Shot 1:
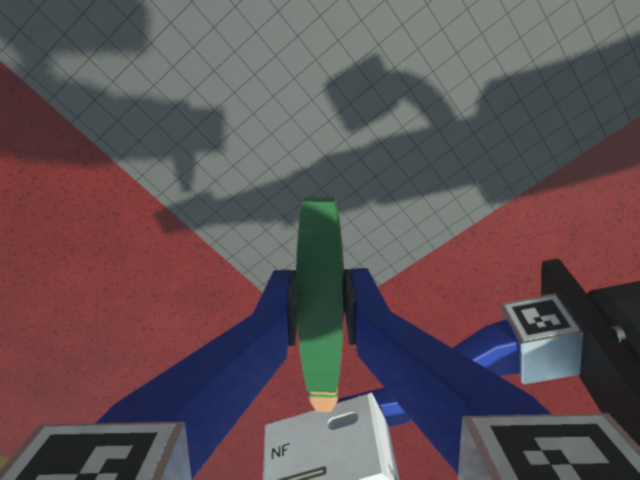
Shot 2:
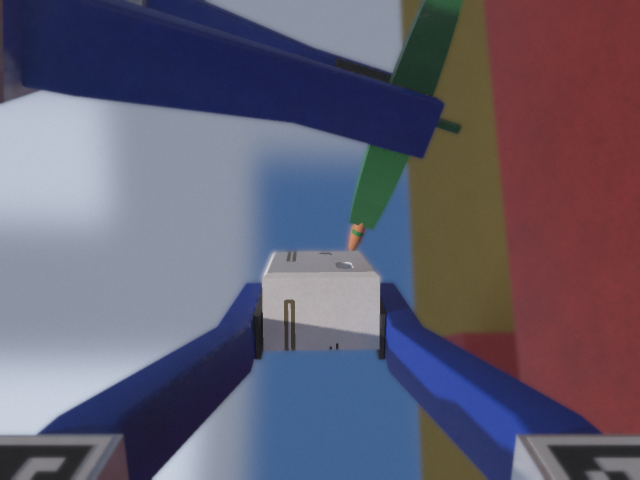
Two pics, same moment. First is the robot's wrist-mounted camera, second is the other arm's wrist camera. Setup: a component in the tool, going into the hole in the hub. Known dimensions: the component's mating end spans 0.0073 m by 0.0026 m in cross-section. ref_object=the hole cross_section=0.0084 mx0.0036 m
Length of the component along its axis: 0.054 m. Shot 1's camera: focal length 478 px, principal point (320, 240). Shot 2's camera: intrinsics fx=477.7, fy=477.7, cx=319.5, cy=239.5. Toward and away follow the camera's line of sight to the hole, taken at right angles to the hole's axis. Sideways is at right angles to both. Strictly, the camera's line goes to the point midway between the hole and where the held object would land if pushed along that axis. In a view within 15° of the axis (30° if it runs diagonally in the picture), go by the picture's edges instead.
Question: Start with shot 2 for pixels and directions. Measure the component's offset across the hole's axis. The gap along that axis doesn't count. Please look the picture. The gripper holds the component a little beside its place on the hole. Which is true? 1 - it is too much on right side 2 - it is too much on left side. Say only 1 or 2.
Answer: 1
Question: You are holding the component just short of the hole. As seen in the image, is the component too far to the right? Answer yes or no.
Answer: Yes
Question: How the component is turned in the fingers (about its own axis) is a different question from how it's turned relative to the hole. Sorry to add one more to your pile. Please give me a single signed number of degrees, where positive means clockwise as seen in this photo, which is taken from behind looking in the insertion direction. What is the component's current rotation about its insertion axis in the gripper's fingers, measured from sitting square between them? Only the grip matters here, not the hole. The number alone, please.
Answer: 6
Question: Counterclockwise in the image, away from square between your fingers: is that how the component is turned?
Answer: No
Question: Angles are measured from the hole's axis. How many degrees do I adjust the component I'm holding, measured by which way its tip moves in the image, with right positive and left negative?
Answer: 18°
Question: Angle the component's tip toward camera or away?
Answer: toward
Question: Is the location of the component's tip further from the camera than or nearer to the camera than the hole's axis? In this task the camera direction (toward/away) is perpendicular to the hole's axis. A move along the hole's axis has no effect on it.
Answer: Further
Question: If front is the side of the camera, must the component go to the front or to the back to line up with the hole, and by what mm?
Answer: To the front, 3.9 mm.
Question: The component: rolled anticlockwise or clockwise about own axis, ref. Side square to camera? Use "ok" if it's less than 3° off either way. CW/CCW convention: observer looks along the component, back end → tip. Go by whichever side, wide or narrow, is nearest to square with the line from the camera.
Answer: Anticlockwise
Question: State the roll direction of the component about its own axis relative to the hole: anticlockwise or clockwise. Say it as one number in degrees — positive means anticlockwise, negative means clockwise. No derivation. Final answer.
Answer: -6
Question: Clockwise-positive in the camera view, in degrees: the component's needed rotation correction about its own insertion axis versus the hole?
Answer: -6°
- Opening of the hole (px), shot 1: (342, 420)
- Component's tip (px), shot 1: (323, 409)
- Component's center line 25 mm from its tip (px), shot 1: (321, 319)
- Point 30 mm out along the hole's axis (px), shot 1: (297, 341)
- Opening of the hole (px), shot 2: (344, 265)
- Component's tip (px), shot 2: (351, 246)
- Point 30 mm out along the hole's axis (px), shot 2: (344, 124)
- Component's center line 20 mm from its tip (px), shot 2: (382, 164)
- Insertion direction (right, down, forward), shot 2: [0.00, 0.99, 0.13]
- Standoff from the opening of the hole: 3.6 mm
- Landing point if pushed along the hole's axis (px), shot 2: (351, 262)
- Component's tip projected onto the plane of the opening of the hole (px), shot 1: (328, 418)
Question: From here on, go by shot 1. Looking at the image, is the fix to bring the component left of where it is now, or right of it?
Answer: The fix is to bring it right.
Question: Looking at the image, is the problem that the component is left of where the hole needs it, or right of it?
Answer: It's left of it.
